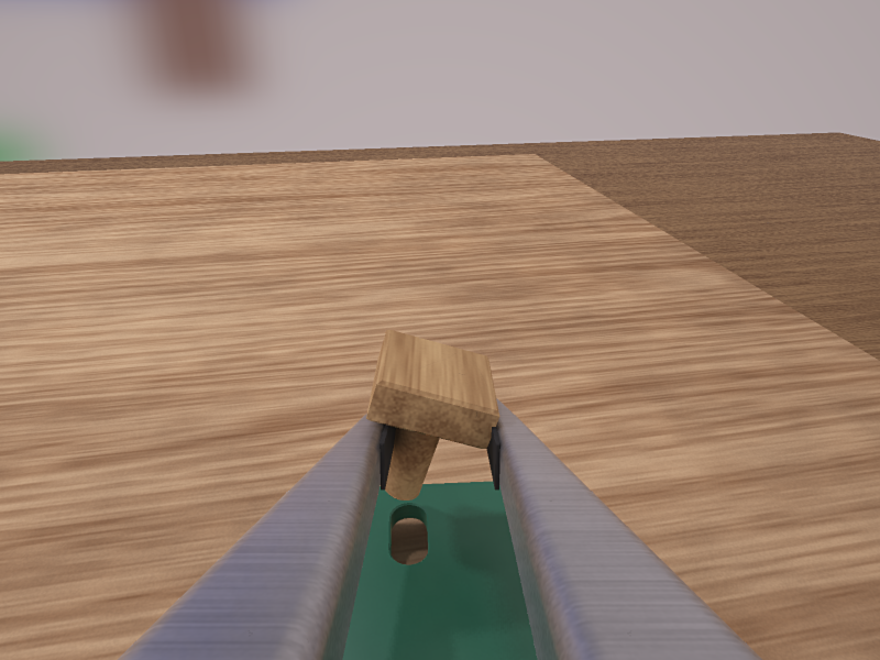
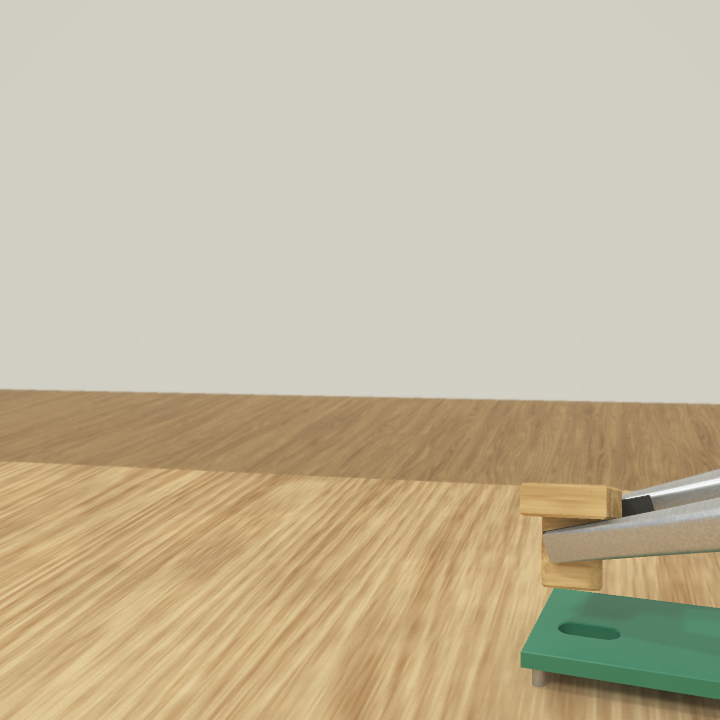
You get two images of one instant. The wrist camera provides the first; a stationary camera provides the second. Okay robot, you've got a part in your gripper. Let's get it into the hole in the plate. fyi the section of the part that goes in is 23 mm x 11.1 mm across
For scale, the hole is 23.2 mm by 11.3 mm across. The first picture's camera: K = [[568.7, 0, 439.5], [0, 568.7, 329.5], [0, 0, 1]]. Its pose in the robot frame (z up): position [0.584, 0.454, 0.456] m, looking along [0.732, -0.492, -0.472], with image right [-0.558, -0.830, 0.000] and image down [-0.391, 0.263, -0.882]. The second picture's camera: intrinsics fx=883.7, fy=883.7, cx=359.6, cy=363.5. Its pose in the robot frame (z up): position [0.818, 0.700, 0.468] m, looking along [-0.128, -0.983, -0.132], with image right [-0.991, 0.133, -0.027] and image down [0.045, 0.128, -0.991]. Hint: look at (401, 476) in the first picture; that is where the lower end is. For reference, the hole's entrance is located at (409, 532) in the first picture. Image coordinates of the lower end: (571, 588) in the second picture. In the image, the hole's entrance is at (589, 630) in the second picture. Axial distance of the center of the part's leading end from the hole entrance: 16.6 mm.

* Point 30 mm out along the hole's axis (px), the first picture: (406, 455)
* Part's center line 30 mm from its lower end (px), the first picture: (430, 393)
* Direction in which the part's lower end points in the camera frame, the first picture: [-0.30, 0.87, 0.39]
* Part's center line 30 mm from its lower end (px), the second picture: (571, 508)
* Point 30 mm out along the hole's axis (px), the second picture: (589, 555)
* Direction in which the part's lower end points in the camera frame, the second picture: [-0.05, 0.99, -0.16]
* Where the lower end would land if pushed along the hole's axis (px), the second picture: (571, 629)
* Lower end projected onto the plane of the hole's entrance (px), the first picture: (403, 516)

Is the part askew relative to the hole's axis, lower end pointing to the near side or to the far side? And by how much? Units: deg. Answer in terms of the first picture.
Near side, 2°

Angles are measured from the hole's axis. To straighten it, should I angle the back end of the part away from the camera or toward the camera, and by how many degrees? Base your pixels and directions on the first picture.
Toward the camera, 2 degrees

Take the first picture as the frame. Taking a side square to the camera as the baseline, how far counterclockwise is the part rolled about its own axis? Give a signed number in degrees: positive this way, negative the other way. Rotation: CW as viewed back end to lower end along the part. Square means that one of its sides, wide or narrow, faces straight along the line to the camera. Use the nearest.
9

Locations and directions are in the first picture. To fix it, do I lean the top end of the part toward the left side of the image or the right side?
Left side

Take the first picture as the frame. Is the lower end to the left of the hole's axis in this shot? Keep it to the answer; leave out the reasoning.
Yes

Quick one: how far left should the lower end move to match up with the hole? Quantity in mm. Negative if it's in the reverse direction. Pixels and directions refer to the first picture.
-1.6

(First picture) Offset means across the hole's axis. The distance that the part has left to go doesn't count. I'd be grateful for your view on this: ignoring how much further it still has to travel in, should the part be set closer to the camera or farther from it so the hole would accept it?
closer

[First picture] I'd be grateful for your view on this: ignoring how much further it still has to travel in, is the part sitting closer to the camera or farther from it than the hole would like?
farther

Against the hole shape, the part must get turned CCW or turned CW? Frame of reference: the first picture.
CCW

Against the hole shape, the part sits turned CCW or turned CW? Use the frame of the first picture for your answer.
CW
